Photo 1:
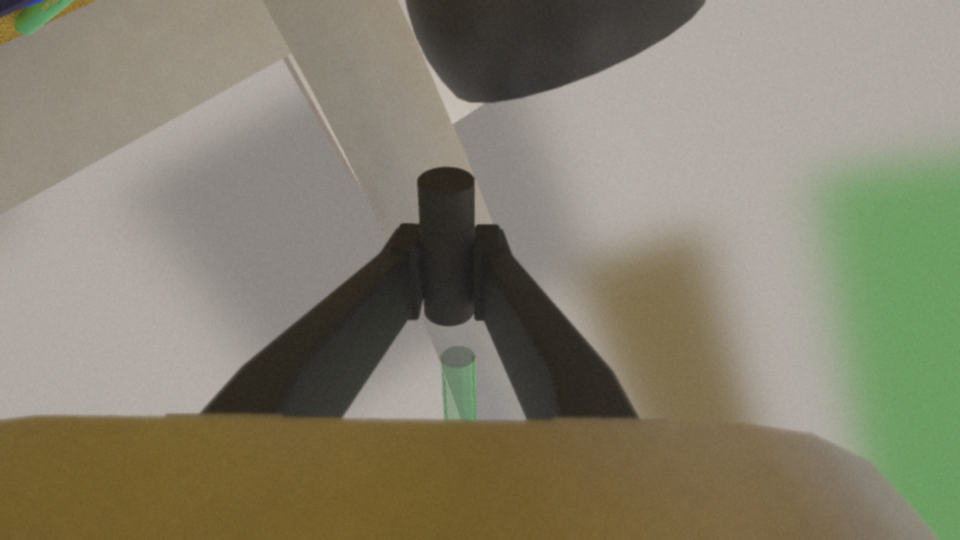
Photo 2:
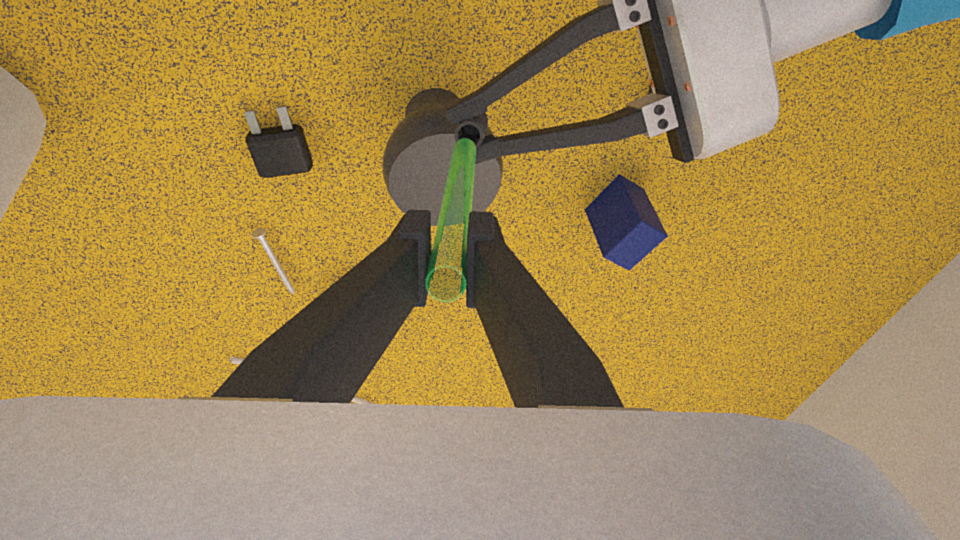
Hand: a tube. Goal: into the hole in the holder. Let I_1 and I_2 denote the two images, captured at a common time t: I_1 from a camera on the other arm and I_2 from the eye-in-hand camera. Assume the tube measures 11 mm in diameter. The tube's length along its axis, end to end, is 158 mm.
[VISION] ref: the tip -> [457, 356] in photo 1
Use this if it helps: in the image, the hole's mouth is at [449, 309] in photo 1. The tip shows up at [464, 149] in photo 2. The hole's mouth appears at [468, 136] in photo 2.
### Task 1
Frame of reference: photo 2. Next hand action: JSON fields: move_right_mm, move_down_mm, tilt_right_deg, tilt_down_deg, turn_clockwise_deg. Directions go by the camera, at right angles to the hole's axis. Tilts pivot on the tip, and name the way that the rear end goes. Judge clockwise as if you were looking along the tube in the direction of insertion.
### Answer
{"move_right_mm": 0.2, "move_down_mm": -2.5, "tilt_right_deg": -3, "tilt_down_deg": 0, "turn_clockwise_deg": 0}
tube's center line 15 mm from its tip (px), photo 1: [459, 392]
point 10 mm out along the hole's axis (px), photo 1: [449, 335]
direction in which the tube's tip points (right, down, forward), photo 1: [-0.01, -0.84, -0.54]
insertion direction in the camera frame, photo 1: [0.01, -0.81, -0.59]
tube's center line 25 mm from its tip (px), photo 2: [463, 162]
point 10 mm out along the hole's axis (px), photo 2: [467, 140]
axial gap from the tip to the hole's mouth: 19.9 mm
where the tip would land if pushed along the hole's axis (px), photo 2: [468, 140]
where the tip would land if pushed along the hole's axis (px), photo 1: [457, 307]

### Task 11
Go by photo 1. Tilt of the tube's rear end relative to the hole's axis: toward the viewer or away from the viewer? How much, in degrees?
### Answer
toward, 3 deg

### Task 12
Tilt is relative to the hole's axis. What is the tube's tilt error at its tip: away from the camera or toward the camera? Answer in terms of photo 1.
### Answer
The tip is off by 3° away from the camera.
